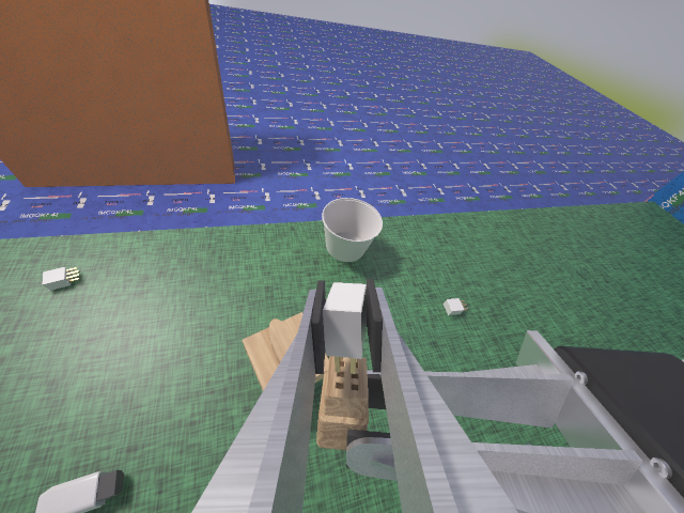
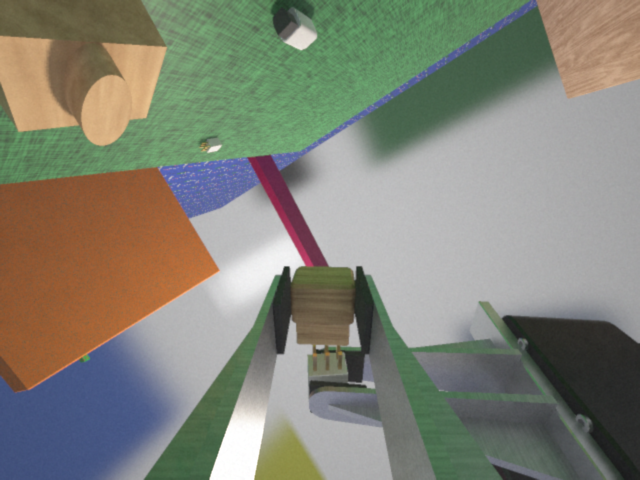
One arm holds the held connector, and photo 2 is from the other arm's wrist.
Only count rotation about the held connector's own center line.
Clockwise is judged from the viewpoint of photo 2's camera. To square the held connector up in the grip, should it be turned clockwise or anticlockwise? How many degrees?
10 deg clockwise
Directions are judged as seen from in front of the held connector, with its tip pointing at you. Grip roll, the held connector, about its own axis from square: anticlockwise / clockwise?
anticlockwise
